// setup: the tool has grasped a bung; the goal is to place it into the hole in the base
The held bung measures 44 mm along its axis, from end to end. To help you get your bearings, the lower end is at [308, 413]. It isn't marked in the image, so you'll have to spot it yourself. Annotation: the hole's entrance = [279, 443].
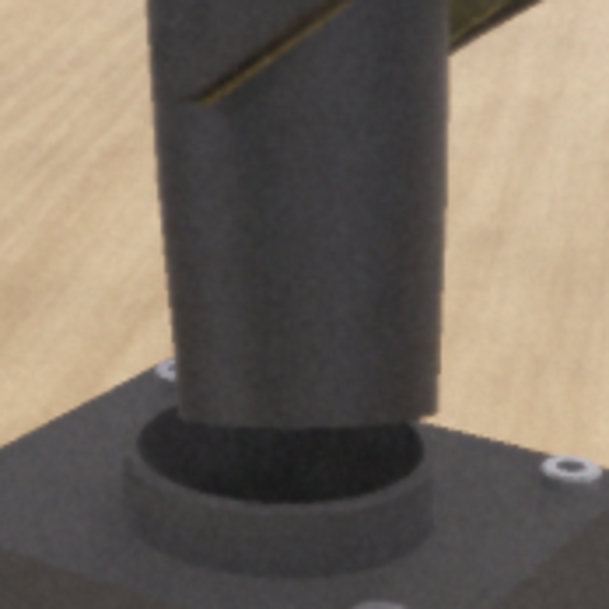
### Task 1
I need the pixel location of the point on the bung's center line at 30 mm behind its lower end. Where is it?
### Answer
[299, 96]

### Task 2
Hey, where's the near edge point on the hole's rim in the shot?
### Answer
[278, 504]

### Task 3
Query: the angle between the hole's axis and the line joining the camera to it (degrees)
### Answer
67°

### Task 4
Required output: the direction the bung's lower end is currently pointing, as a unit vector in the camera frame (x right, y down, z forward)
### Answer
[0.03, 1.00, -0.04]

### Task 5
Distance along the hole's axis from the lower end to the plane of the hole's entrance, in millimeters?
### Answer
5 mm

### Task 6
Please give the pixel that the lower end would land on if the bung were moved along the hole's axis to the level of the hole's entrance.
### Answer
[307, 464]

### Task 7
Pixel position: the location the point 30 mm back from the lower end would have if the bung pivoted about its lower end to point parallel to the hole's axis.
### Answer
[312, 106]

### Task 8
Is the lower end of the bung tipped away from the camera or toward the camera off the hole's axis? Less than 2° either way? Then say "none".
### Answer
Toward

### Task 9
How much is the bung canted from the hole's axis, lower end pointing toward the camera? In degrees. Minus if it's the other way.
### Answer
17

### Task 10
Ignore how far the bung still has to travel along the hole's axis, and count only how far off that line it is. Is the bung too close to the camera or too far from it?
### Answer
Too close

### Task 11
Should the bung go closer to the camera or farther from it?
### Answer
Farther
